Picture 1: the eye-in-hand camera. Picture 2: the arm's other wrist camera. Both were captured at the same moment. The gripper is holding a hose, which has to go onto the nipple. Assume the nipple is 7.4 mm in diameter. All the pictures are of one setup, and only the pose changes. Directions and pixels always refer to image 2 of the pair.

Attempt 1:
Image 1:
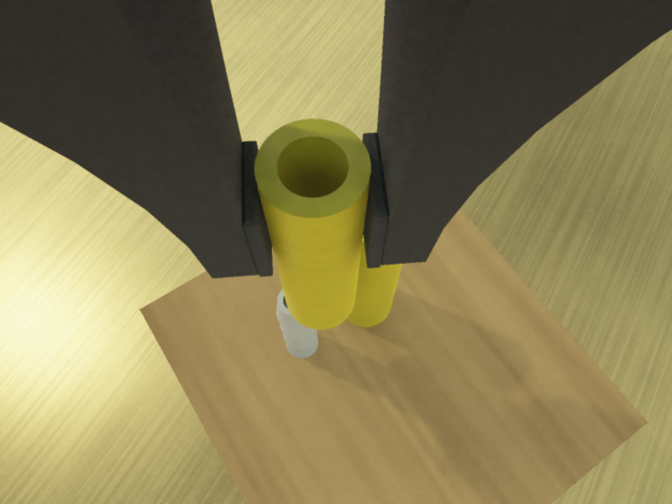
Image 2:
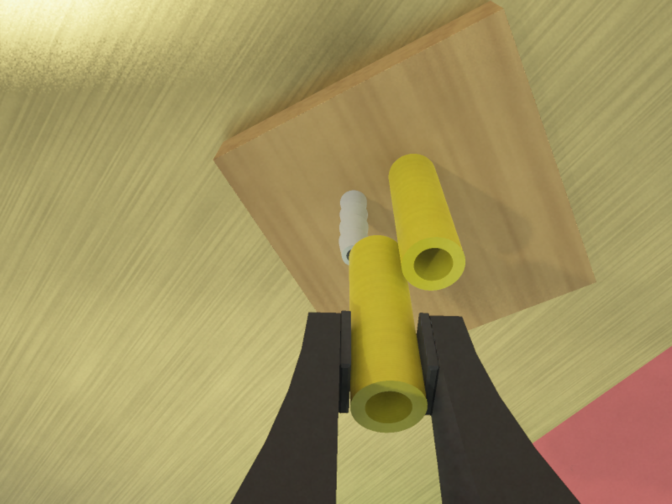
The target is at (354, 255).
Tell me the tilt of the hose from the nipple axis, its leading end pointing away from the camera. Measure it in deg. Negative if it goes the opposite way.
-2
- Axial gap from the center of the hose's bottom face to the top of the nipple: 0.6 mm

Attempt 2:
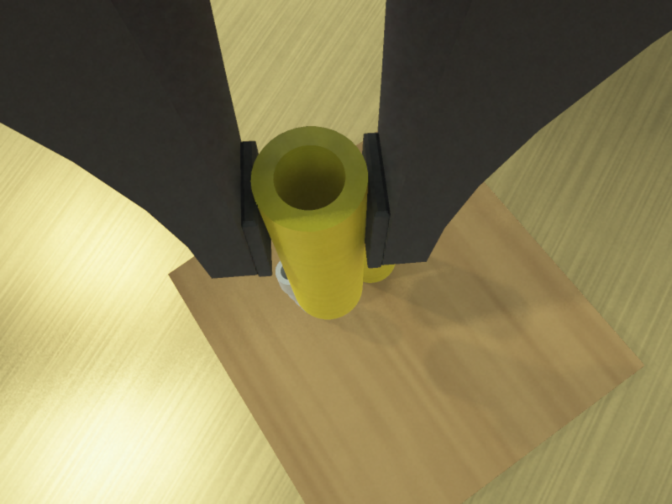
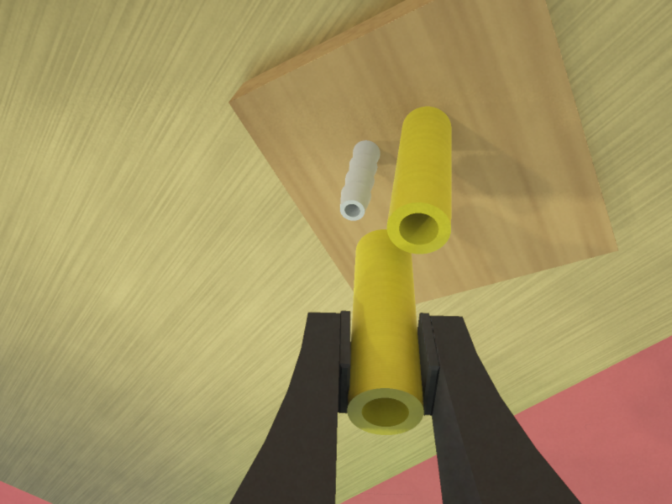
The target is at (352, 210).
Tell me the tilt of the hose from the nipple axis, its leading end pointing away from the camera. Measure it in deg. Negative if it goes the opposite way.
+2
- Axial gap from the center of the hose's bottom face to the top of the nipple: 6.6 mm
